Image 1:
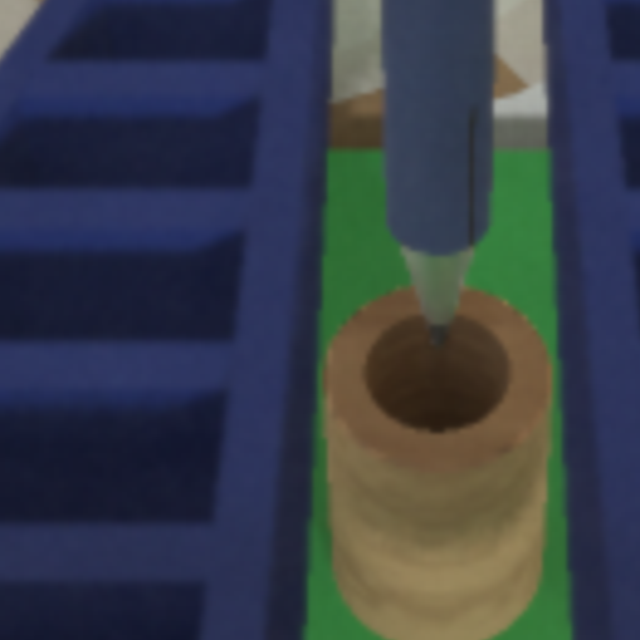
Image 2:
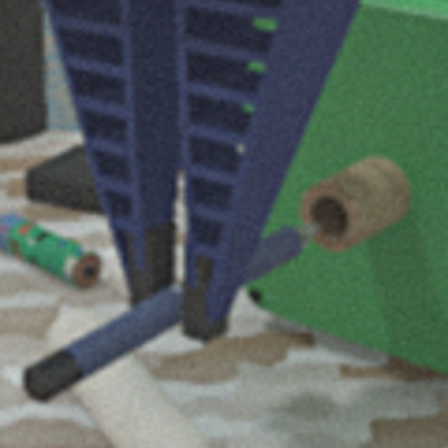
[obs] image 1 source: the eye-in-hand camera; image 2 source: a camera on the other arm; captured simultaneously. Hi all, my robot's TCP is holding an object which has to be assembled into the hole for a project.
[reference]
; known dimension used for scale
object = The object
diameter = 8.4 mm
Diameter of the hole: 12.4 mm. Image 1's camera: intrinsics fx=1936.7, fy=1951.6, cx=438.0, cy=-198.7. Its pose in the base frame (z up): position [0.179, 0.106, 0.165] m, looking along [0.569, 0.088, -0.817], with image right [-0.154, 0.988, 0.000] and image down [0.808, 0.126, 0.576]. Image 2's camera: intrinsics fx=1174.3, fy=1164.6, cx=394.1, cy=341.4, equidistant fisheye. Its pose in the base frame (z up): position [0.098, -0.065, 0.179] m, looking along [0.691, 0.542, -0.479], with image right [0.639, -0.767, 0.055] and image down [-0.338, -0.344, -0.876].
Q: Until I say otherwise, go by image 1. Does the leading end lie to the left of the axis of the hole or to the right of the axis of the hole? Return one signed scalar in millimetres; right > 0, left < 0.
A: 0
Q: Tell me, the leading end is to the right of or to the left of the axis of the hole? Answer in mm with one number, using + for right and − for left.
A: 0
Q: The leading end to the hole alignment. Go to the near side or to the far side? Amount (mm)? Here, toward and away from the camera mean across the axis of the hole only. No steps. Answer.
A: 1 mm to the near side
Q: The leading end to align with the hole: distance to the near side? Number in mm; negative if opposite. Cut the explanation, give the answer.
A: +1
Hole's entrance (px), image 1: (437, 370)
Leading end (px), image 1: (438, 344)
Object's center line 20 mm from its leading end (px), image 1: (438, 174)
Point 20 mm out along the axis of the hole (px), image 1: (437, 203)
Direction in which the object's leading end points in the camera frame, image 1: [0.00, 0.82, 0.57]
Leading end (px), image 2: (324, 222)
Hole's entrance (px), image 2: (329, 217)
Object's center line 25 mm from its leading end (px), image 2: (267, 254)
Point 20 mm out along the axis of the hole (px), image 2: (285, 241)
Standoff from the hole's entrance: 3 mm
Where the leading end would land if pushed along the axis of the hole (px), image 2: (329, 220)
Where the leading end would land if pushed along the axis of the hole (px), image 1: (438, 364)
